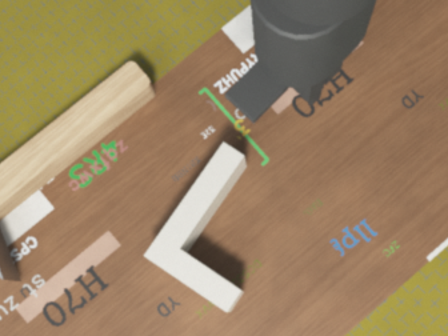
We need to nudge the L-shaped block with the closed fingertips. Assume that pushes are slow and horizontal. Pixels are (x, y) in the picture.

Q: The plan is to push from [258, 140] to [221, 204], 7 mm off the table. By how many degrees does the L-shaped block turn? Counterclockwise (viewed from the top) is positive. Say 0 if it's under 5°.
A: 0

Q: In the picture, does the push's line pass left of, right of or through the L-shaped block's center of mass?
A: Through it

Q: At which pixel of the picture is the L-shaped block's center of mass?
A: [200, 234]

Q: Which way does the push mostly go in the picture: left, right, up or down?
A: down
